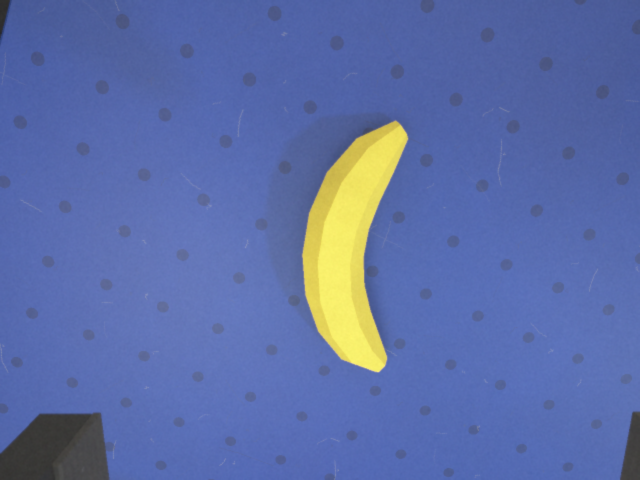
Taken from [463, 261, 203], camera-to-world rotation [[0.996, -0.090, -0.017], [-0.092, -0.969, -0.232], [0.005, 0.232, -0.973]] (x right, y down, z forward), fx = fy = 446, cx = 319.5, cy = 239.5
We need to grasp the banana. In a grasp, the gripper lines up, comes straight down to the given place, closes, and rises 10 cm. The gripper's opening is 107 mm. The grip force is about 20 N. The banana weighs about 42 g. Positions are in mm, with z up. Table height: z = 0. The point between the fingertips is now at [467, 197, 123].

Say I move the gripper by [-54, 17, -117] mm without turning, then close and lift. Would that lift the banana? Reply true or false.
false

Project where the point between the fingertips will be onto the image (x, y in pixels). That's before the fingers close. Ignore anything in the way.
[218, 251]

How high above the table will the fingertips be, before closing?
6 mm

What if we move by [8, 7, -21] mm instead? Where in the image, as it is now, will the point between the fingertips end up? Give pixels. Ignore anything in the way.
[386, 366]

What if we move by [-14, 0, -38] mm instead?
[302, 364]
